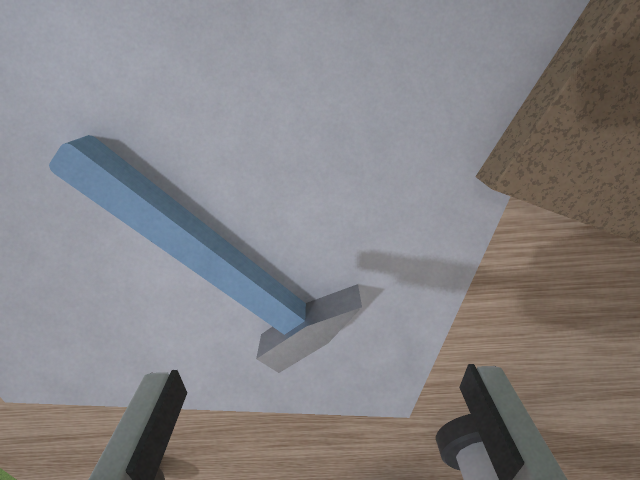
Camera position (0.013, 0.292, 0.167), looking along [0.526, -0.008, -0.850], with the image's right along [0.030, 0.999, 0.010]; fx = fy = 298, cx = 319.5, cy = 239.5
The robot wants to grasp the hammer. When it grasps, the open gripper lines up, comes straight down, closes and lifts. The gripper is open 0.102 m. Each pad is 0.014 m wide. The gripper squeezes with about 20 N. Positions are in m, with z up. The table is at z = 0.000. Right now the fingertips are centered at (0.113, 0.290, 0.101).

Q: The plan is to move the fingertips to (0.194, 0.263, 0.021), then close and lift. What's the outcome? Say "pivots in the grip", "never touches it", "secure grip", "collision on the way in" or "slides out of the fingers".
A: secure grip

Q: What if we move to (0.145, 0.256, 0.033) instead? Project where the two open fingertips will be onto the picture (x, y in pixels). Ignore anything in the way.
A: (185, 310) and (350, 307)

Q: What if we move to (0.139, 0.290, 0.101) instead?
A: (201, 418) and (448, 413)

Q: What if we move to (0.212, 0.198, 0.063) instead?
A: (106, 421) and (262, 418)

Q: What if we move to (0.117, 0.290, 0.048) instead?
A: (224, 291) and (418, 287)

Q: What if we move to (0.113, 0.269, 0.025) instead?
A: (196, 260) and (371, 256)

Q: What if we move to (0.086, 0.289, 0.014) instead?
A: (226, 209) and (406, 205)

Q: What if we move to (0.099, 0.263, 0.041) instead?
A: (168, 257) and (366, 253)

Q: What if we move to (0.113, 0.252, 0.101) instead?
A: (78, 383) and (356, 378)
